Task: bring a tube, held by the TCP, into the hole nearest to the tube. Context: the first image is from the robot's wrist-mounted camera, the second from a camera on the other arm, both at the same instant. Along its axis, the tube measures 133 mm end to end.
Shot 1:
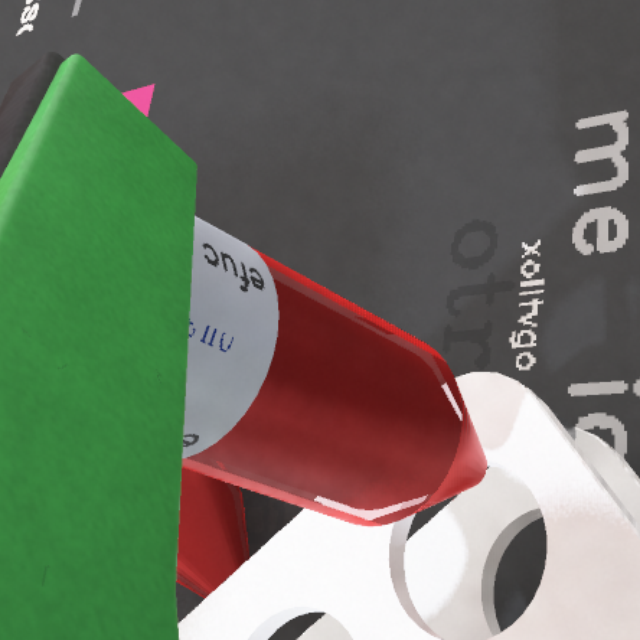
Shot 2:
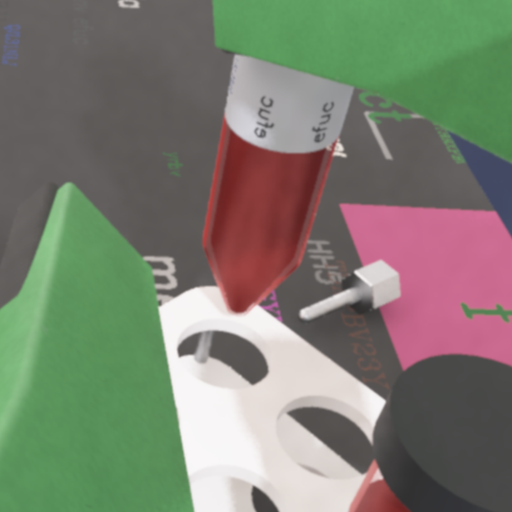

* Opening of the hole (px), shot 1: [464, 547]
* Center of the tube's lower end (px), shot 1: [467, 466]
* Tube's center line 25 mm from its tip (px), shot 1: [379, 427]
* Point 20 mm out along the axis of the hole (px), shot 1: [400, 518]
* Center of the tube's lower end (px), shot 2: [237, 308]
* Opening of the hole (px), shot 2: [224, 352]
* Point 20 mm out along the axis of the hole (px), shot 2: [237, 303]
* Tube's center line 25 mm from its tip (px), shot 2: [252, 245]
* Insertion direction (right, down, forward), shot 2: [-0.09, 0.71, 0.70]
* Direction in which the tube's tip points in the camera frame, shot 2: [-0.05, 0.68, 0.73]
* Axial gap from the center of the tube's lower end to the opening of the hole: 8 mm
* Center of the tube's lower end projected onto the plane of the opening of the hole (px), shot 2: [232, 326]
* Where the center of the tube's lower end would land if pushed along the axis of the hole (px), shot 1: [491, 479]

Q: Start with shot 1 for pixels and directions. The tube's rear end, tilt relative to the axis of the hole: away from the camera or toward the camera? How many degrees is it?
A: Away, 1°

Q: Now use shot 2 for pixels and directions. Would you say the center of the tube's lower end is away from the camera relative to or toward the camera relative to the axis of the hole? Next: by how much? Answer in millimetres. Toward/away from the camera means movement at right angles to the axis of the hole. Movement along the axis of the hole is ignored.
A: Away, 12 mm

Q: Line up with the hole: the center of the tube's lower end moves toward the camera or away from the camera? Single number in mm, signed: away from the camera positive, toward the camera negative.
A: -12

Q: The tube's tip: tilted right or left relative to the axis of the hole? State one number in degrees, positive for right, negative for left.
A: 1

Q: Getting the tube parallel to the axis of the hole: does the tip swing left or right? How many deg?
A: Left, 1°
